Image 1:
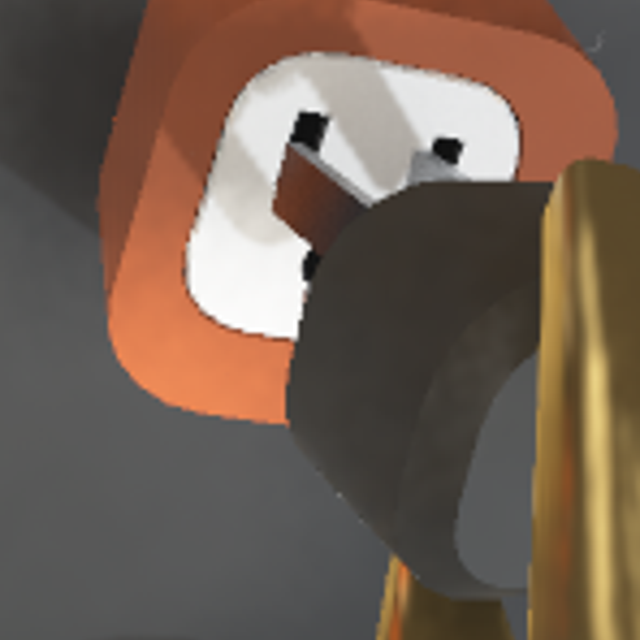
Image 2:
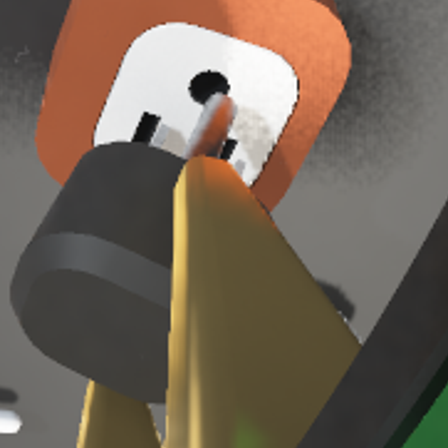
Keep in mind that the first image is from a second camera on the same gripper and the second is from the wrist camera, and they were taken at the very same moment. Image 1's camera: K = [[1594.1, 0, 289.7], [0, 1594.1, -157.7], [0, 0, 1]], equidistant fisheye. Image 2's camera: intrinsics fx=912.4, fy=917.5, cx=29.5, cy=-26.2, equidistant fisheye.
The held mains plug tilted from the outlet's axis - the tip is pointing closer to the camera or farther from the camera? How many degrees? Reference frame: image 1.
Farther, 1.4 deg

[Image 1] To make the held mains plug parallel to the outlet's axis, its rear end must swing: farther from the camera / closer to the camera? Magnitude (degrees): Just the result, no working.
Farther, 1.4 deg

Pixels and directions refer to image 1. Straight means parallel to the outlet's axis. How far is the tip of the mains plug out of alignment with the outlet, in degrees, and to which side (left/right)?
18.0 degrees, left

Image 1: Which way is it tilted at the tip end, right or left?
left
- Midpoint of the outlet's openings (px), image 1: (353, 212)
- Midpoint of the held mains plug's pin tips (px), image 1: (336, 233)
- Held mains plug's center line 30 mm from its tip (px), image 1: (524, 387)
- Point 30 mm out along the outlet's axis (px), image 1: (427, 418)
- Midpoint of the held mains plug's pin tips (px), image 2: (209, 132)
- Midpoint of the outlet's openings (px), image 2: (194, 119)
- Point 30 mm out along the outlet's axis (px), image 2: (199, 251)
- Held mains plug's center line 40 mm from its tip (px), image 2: (116, 336)
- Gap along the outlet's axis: 3 mm
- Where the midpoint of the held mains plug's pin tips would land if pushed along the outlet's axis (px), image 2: (208, 120)
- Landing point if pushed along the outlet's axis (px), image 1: (330, 213)
